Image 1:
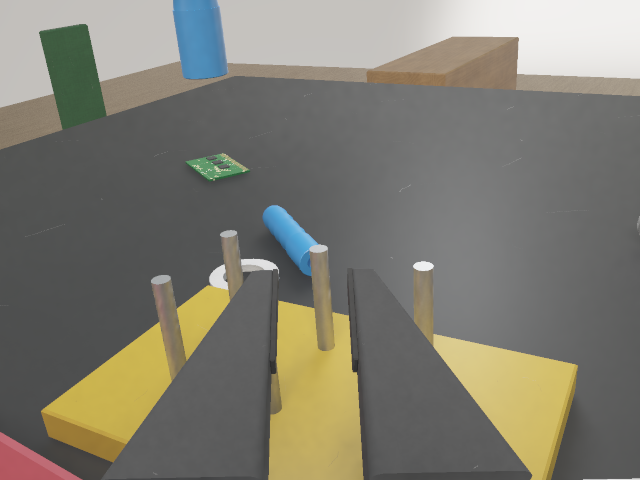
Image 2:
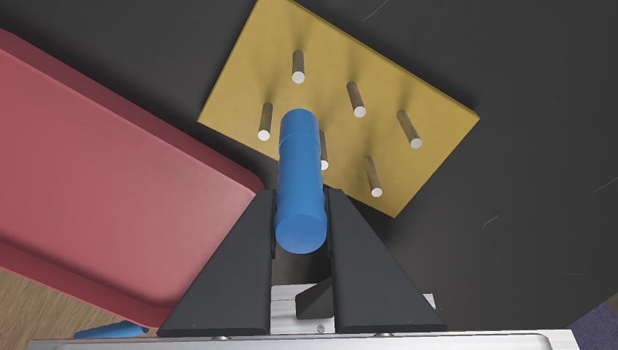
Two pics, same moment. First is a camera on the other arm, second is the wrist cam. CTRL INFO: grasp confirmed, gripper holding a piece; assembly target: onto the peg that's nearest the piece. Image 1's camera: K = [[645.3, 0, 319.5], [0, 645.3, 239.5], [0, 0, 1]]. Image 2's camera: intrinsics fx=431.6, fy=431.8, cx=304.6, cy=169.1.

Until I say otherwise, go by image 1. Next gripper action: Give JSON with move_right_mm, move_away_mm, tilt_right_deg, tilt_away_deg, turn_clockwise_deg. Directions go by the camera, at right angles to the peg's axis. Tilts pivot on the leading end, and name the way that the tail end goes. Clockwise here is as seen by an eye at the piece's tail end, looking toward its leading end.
{"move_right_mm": 0.0, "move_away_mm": 0.0, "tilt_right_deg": 0, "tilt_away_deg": 0, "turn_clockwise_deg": 0}
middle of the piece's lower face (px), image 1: (205, 75)
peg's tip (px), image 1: (228, 233)
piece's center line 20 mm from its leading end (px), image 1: (197, 14)
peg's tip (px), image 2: (298, 77)
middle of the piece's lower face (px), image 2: (299, 126)
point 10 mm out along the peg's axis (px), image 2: (298, 83)
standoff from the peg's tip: 61 mm
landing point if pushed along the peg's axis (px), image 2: (298, 77)
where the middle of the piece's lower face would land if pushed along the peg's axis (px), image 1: (228, 233)
